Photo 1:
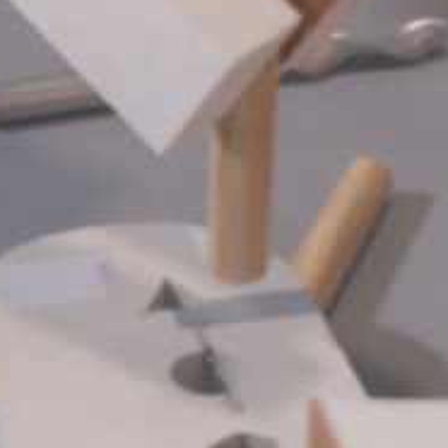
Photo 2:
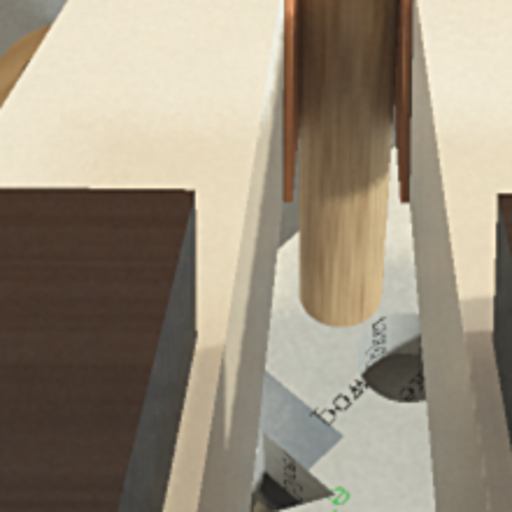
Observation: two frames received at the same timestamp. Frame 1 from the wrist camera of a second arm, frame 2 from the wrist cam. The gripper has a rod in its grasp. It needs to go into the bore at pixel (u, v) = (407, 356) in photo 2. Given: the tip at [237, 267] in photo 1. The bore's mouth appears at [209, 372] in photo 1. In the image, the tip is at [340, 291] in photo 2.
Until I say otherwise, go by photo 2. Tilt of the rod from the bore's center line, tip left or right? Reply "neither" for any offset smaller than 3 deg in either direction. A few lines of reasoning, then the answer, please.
Tip at [340, 291]
30 mm back along its center line: [347, 67]
If it were straight, that would be at [342, 67]
The difference has a component of 5.1 px right
At about 13.32 px/mm, that's 5.1 / 13.32 = 0.4 mm
Its rear end leans asin(0.4 / 30) = 1° that way, so its tip points left
=> neither
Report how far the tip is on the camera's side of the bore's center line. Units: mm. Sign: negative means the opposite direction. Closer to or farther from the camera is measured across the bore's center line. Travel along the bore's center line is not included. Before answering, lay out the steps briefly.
Photo 2: tip at [340, 291], bore at [407, 356]
Photo 1: tip at [237, 267], bore at [209, 372]
Let g be the gap along the axis, d the offset away from photo 2's camera, and s the offset to the right in photo 2
s ≈ -6.2 mm
In photo 2 it looks 5.2 mm out along the axis: 0.52 g + 0.85 d + 0.03 s = 5.2
In photo 1 it looks 12.7 mm out along the axis: 0.82 g - 0.31 d - 0.47 s = 12.7
Solving: g = 11.6 mm, d = -0.8 mm
=> +0.8
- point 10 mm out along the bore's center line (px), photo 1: [212, 302]
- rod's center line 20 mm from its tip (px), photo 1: [243, 118]
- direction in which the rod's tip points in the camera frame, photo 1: [0.00, 0.80, 0.60]
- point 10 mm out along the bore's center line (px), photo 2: [410, 296]
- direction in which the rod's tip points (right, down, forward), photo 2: [-0.02, 0.70, 0.71]
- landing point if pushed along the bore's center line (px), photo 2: [339, 361]
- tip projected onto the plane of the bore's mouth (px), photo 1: [233, 348]
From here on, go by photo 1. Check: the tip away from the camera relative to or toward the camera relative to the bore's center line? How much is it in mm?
away, 5.6 mm
